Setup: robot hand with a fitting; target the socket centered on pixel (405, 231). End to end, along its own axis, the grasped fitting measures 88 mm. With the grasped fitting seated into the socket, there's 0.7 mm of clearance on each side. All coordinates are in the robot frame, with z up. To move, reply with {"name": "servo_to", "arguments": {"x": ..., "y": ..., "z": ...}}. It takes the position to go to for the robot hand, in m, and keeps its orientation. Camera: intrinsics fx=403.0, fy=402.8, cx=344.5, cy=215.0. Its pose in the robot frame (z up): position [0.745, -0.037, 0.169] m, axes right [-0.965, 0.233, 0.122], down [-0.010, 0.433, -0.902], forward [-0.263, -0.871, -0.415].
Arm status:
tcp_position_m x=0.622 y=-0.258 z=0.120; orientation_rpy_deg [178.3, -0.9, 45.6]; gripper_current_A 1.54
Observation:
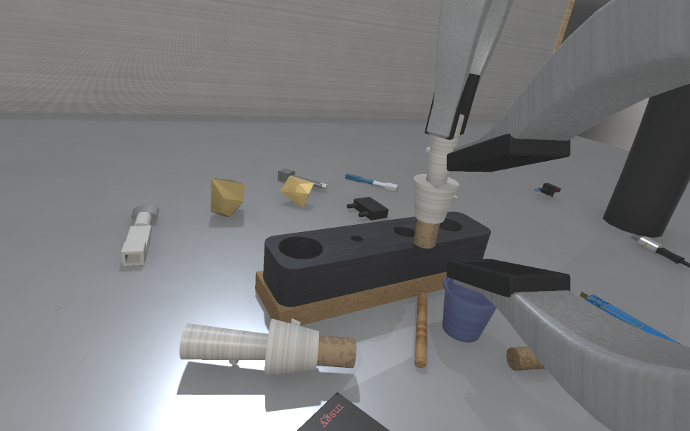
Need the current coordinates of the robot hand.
x=0.622 y=-0.258 z=0.120
